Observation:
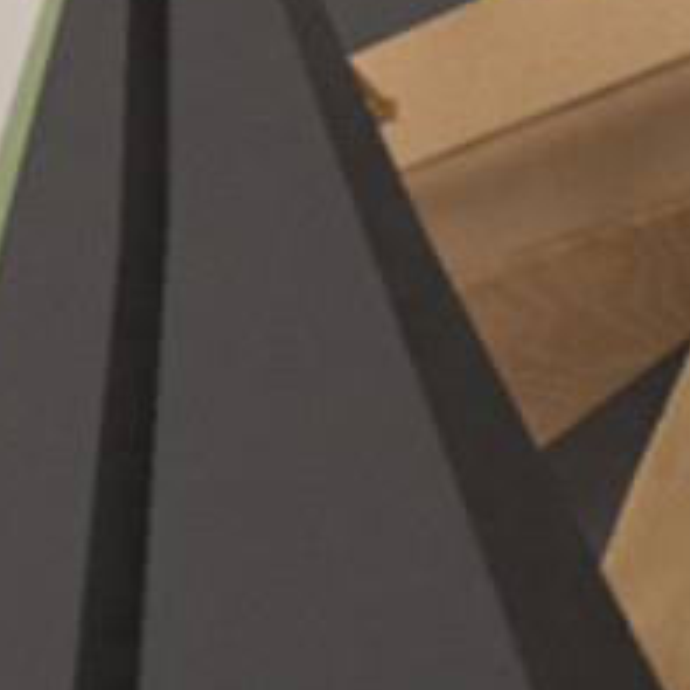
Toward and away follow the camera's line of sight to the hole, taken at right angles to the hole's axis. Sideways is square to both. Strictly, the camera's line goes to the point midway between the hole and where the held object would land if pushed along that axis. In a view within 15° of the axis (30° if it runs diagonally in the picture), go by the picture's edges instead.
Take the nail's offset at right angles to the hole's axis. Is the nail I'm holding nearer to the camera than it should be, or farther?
It's nearer than it should be.
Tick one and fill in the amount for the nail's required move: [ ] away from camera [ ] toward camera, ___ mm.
Away from camera, 9 mm
